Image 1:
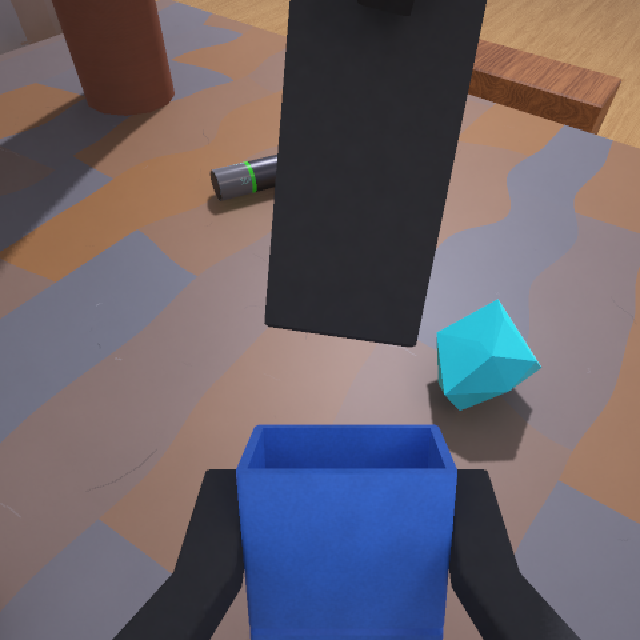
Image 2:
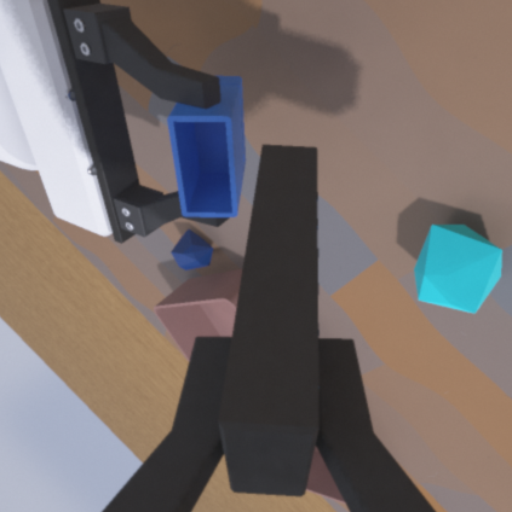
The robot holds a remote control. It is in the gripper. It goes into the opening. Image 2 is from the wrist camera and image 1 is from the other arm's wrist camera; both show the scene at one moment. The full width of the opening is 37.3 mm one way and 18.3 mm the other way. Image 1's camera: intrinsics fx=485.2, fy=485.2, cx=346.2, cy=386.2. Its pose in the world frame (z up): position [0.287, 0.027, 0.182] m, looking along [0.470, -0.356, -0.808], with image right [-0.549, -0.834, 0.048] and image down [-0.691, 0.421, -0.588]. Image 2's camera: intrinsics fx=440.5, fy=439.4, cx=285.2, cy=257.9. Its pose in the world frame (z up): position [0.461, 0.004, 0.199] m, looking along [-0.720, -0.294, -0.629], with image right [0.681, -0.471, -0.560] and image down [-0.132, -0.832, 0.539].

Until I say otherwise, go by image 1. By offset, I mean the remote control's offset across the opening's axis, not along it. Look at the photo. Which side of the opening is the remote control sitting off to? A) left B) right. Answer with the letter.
A
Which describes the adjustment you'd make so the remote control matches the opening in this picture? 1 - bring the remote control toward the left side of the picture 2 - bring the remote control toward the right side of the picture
2
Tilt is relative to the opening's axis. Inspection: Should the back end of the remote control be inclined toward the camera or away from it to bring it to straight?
The back end should be inclined 3° away from the camera.
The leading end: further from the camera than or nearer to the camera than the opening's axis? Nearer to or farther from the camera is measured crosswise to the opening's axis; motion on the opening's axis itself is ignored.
Further
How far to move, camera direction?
31.0 mm toward the camera.
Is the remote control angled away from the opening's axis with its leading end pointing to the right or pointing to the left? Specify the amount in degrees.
8 degrees left
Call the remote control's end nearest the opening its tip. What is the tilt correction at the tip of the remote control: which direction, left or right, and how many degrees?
Right, 8°
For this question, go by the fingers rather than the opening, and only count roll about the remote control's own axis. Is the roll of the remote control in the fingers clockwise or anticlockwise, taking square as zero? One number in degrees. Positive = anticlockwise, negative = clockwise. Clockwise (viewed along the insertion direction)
0
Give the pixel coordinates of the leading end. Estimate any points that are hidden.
[341, 328]
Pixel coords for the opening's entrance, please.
[346, 446]
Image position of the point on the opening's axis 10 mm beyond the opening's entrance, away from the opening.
[346, 401]
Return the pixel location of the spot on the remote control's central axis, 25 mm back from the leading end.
[355, 225]
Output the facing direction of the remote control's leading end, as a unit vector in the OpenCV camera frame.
[-0.14, 0.91, 0.38]
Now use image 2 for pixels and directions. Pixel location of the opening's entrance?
[204, 170]
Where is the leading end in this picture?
[287, 190]
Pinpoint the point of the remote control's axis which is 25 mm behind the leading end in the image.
[284, 240]
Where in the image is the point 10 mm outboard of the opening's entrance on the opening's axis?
[201, 183]
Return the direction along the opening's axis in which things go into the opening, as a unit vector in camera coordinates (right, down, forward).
[0.00, -0.61, 0.79]
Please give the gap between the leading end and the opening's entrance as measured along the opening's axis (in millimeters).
17.6
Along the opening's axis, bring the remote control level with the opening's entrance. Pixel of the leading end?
[287, 167]
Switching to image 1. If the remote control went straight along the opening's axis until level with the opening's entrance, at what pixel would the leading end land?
[341, 393]
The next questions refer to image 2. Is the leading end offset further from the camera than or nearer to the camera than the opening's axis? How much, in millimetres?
6.9 mm nearer
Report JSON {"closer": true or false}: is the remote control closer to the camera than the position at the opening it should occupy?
{"closer": true}
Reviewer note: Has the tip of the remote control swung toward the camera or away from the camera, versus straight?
The tip has swung 8° toward the camera.
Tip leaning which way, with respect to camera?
Toward the camera.
